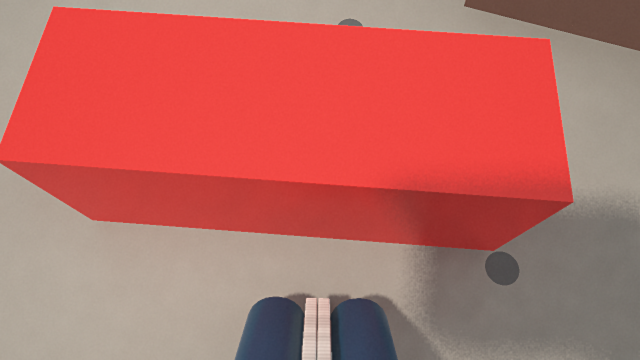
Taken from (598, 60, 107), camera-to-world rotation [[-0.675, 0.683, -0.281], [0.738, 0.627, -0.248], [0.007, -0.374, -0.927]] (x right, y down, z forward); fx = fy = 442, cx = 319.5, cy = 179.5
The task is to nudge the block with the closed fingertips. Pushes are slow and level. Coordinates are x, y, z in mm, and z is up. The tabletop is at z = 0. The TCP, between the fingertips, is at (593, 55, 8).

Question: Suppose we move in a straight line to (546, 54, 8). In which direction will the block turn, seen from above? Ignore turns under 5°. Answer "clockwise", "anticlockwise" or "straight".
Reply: anticlockwise

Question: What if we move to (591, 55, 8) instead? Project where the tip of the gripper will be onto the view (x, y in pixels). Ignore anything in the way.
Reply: (323, 315)

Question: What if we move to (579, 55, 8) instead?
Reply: (360, 273)

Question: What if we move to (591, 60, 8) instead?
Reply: (341, 329)

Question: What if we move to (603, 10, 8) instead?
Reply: (146, 217)

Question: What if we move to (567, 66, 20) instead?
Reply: (446, 253)

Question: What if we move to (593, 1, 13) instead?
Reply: (146, 156)
